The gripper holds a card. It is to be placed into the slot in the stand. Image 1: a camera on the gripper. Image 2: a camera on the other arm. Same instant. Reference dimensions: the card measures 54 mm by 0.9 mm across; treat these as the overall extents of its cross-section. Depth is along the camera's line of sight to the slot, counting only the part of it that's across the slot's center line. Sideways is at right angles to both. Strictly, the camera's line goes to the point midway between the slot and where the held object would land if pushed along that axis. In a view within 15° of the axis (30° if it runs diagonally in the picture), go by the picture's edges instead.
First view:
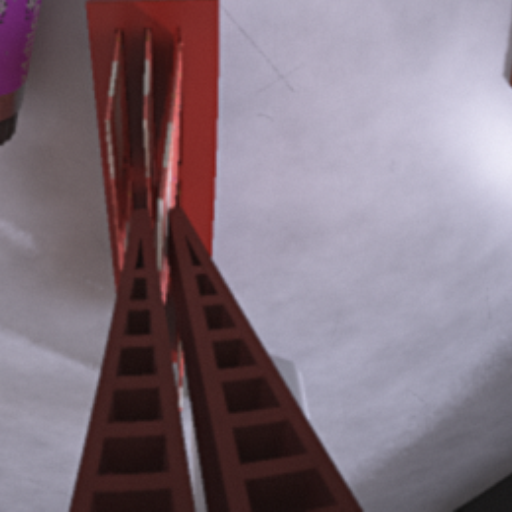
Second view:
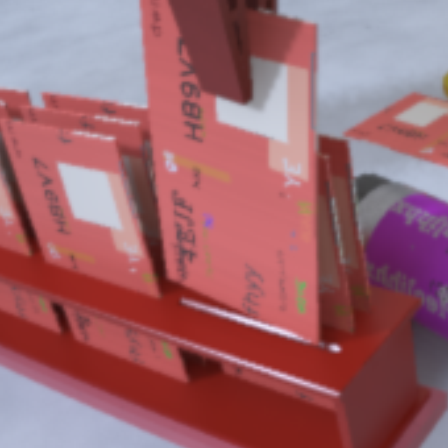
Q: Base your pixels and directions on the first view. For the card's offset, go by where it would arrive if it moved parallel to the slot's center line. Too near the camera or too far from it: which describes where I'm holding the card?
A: Too far from it.
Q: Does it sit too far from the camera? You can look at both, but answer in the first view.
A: Yes.
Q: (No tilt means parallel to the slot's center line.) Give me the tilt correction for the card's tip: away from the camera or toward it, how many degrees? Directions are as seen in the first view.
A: Toward the camera, 6.4°
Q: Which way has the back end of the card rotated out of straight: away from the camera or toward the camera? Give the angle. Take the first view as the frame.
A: Toward the camera, 6.4°
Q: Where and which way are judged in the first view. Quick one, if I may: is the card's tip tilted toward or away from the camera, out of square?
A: Away
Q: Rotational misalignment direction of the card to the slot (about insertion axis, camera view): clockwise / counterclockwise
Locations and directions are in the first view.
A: clockwise
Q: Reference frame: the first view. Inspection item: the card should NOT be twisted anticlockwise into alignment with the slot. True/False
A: False
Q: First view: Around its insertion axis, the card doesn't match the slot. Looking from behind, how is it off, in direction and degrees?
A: Clockwise by 2.5°
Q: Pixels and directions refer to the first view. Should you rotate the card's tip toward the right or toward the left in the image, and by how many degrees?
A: Toward the left, 4.1°
